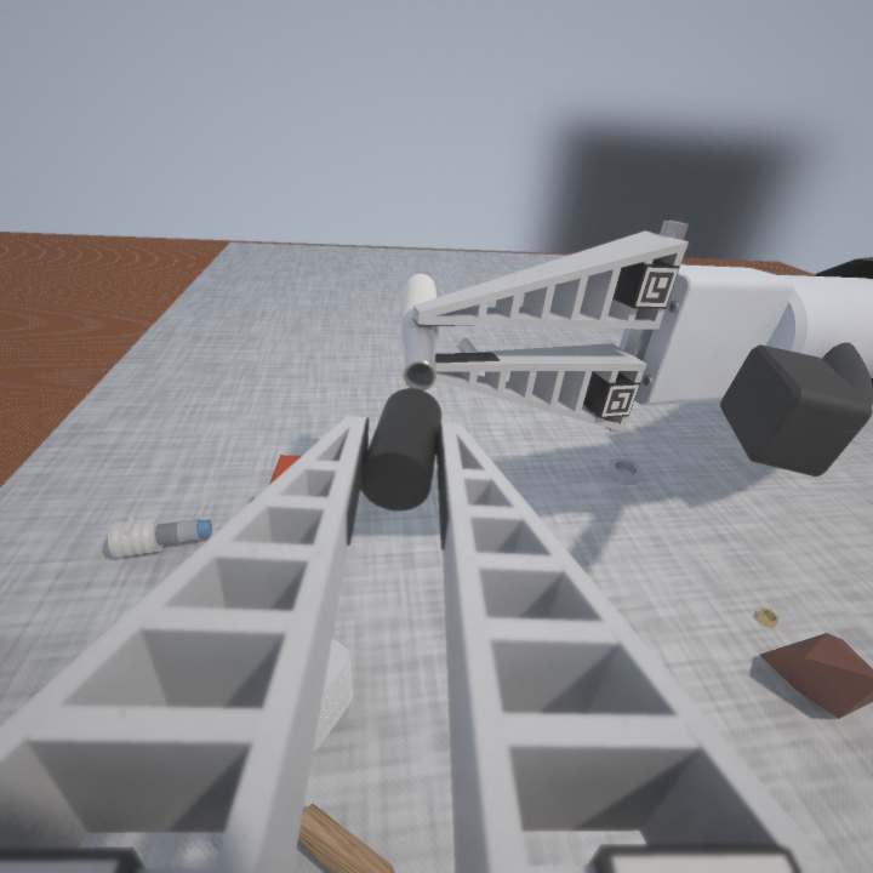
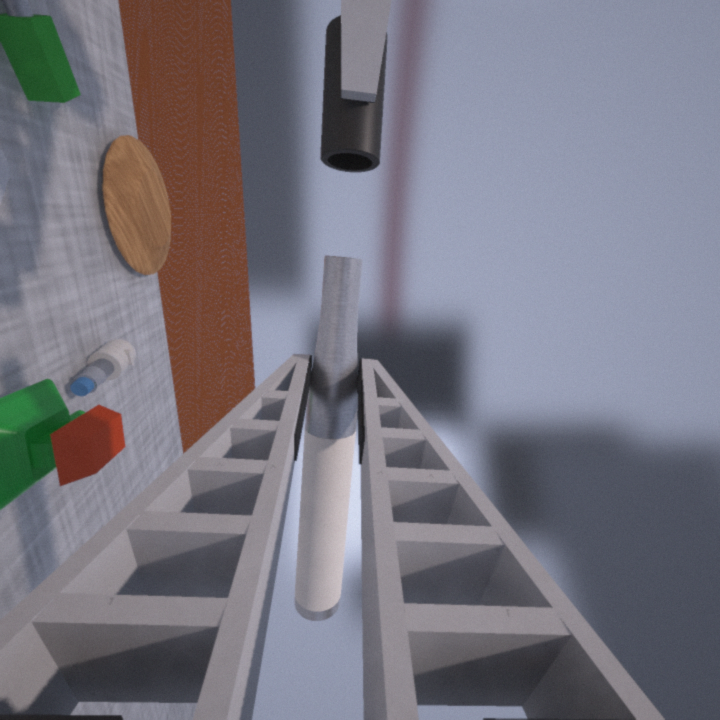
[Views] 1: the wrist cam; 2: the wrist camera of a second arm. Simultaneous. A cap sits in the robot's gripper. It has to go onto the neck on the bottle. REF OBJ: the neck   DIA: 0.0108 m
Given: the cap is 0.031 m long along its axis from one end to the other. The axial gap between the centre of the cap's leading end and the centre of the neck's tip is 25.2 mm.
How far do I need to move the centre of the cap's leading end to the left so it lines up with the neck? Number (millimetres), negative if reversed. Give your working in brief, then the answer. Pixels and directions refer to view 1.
Leading end at (412, 413), neck at (419, 376)
Gap along the axis ≈ 25.2 mm
Pushed straight on, it lands at (414, 376)
Its miss has a component of 5.6 px to the left
Scale that way ≈ 3.09 px/mm
Offset = 5.6 / 3.09 = 1.8 mm
=> -1.8
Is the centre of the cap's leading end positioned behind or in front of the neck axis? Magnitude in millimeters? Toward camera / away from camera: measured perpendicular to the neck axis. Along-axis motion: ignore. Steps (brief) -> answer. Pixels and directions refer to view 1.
View 1: leading end at (412, 413), neck at (419, 376)
View 2: leading end at (350, 162), neck at (343, 257)
Let g be the gap along the axis, d the offset away from view 1's camera, and s the offset to the right in view 1
s ≈ -1.8 mm
In view 1 it looks 10.3 mm out along the axis: 0.41 g + 0.91 d + 0.01 s = 10.3
In view 2 it looks 25.1 mm out along the axis: 1.0 g + 0.02 s = 25.1
Solving: g = 25.1 mm, d = 0.0 mm
=> 0.0 mm
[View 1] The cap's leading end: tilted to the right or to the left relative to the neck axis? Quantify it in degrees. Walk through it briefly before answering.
Leading end at (412, 413)
30 mm back along its center line: (395, 479)
If it were straight, that would be at (410, 478)
The difference has a component of 15.2 px to the left
At about 4.5 px/mm, that's 15.2 / 4.5 = 3.4 mm
Its tail end leans asin(3.4 / 30) = 7° that way, so its leading end points to the right
=> 7° right
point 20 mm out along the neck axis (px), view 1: (419, 405)
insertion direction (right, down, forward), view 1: [-0.04, -0.51, 0.86]
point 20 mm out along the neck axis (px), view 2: (349, 181)
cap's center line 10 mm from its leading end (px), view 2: (352, 123)
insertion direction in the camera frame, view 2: [-0.09, 0.97, 0.23]
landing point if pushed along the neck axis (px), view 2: (342, 257)
